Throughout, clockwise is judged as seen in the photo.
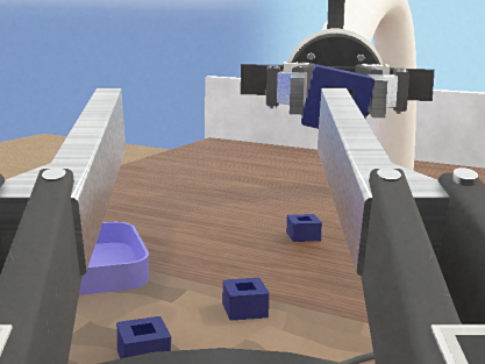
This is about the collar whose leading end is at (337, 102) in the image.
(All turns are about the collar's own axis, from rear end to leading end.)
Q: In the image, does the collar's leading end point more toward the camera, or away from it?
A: toward
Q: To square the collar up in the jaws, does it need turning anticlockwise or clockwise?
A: anticlockwise
